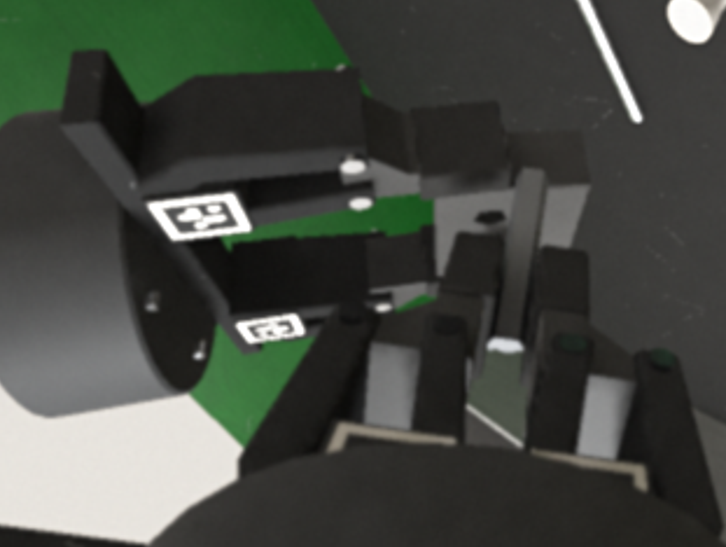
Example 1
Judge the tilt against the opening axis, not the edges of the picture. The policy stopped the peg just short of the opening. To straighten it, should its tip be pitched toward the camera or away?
Its tip should be pitched toward the camera.
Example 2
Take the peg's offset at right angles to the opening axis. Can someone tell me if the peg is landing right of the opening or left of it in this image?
It's landing right of it.
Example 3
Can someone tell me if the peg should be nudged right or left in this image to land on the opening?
It should be nudged left.
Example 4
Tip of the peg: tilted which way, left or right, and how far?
13° to the right
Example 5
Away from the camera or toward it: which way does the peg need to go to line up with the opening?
away
